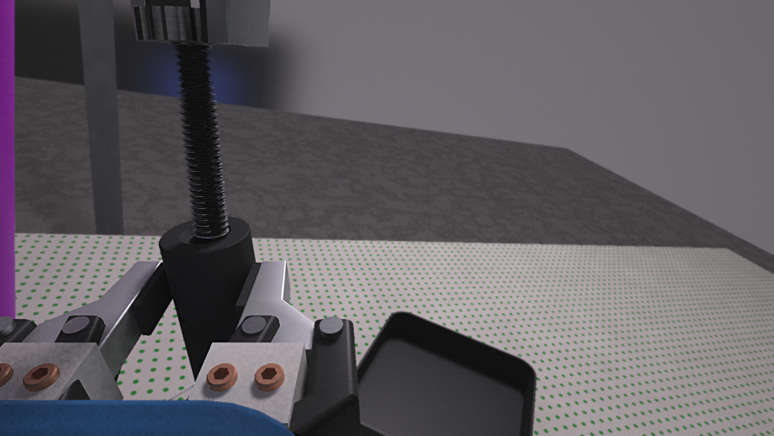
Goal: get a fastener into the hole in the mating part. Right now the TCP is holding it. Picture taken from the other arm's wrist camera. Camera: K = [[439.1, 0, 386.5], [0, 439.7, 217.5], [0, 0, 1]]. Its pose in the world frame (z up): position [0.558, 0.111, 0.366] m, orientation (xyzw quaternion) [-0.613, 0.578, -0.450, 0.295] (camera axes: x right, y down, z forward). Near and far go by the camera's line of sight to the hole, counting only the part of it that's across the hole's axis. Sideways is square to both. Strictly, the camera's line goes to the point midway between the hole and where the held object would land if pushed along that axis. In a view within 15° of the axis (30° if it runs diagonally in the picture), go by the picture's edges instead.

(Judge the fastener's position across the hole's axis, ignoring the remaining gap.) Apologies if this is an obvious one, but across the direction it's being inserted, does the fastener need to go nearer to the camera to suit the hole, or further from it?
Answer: further
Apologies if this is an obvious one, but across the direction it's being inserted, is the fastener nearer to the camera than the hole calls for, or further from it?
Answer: nearer
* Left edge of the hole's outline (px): (186, 236)
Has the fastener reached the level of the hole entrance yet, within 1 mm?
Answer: Yes
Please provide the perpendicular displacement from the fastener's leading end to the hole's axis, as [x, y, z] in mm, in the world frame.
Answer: [2.0, 2.1, -0.6]
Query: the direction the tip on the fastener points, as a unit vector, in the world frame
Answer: [-0.13, -0.17, -0.98]
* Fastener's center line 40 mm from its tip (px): (192, 51)
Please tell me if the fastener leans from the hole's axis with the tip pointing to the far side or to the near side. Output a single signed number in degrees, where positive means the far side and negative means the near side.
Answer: -4
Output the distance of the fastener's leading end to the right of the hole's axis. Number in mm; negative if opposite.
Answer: 1
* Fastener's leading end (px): (211, 234)
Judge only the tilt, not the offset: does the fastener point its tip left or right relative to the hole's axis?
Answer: Left
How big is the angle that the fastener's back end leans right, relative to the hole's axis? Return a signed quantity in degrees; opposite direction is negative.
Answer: 5
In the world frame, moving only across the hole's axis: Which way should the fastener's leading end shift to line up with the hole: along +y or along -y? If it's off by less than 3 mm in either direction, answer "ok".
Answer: ok
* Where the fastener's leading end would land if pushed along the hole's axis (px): (212, 236)
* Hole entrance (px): (205, 232)
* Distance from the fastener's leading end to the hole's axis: 3 mm
